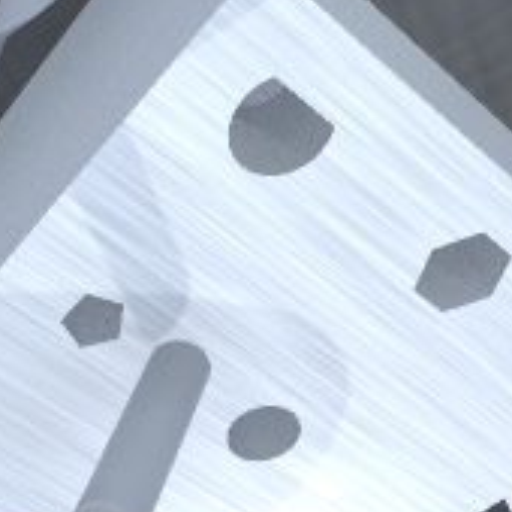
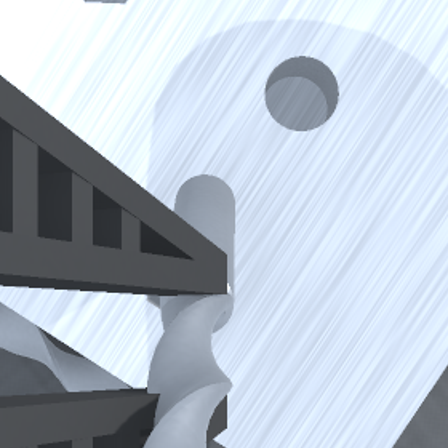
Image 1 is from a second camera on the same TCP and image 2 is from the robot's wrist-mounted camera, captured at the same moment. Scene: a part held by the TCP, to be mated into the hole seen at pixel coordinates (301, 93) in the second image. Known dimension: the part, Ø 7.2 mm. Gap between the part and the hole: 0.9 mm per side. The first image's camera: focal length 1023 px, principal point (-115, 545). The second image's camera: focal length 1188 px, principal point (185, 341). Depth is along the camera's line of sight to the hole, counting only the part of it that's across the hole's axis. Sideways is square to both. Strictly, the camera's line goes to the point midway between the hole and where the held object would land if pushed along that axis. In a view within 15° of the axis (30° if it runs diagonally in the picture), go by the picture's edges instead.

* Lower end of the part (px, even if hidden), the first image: (181, 363)
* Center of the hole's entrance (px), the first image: (263, 434)
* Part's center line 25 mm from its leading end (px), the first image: (122, 493)
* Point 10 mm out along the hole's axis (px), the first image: (278, 487)
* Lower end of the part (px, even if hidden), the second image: (205, 201)
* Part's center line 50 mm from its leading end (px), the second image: (189, 395)
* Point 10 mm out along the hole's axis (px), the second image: (306, 82)
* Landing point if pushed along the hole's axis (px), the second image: (205, 202)
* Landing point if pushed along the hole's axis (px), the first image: (178, 352)
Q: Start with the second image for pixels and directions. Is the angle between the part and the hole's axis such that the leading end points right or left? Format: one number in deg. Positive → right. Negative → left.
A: 0
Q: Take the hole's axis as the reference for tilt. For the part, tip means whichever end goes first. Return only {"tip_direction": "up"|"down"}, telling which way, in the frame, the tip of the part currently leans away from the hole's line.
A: {"tip_direction": "up"}
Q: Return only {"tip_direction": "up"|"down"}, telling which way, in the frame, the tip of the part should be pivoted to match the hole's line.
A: {"tip_direction": "down"}
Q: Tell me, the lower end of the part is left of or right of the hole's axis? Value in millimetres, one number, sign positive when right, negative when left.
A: -11.6
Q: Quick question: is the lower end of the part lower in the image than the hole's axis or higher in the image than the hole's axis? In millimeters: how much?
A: Lower, 13.0 mm
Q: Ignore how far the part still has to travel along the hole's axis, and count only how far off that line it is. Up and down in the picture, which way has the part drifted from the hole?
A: Down
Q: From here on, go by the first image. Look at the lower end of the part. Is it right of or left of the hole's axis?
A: Left
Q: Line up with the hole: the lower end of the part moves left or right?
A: Right
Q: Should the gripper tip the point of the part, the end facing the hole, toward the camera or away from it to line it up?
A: Toward the camera
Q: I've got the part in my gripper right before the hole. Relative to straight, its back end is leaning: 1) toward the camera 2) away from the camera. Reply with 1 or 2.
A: 1
